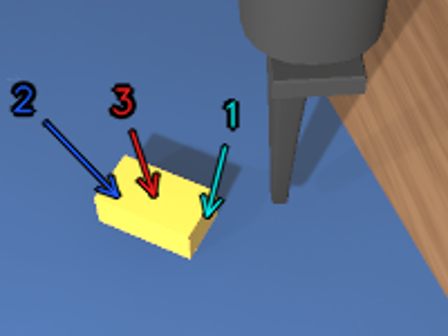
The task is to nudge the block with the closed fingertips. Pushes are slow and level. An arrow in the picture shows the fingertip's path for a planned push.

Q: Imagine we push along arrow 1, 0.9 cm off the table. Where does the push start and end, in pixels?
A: From [225, 146] to [207, 215]

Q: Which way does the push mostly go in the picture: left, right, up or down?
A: down

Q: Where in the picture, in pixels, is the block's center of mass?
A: [157, 206]

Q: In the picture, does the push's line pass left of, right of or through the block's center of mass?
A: Right of it

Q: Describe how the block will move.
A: It slides, and turns clockwise by about 25° (seen from above).
